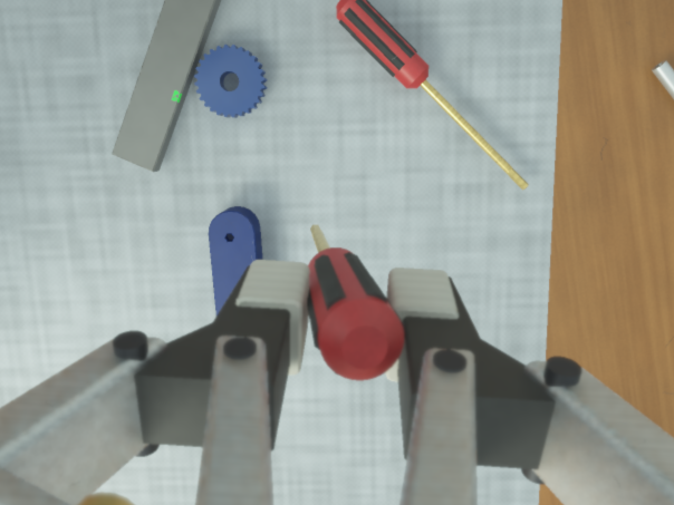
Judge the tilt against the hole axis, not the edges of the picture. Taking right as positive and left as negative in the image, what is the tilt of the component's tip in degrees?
-8°
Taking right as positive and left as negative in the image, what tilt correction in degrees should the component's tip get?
8°
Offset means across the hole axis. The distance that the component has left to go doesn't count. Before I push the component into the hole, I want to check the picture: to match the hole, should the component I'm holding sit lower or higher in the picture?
lower
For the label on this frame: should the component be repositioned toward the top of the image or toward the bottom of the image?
Bottom
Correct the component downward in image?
Yes
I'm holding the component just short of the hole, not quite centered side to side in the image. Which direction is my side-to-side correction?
Leftward.
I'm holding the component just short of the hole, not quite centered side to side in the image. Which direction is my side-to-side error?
Rightward.
